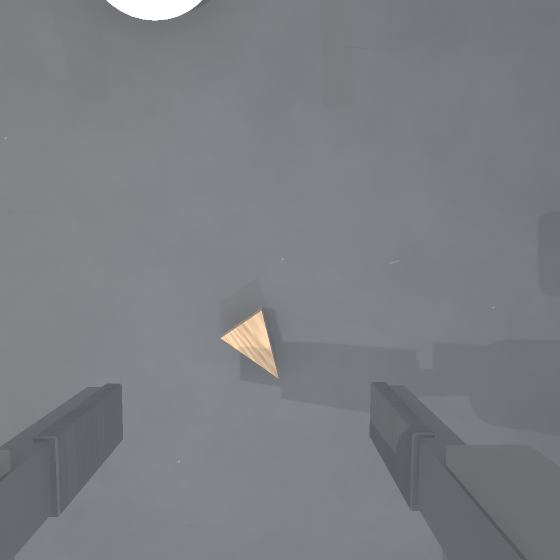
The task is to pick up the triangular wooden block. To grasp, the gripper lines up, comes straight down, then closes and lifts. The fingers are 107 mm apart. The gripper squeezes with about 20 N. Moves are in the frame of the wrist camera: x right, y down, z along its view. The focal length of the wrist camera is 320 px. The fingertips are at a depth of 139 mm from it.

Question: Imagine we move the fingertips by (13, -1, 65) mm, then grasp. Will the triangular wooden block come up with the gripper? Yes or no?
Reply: No

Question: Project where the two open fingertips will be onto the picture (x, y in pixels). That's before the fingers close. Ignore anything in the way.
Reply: (194, 368) and (362, 367)

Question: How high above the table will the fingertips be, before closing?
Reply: 23 mm

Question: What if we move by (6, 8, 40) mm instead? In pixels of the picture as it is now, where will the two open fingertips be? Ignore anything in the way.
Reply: (169, 396) and (361, 395)

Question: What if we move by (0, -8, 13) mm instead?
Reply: (136, 383) and (362, 381)

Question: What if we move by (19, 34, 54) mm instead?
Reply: (199, 431) and (376, 429)

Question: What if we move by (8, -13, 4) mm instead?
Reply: (145, 378) and (384, 377)
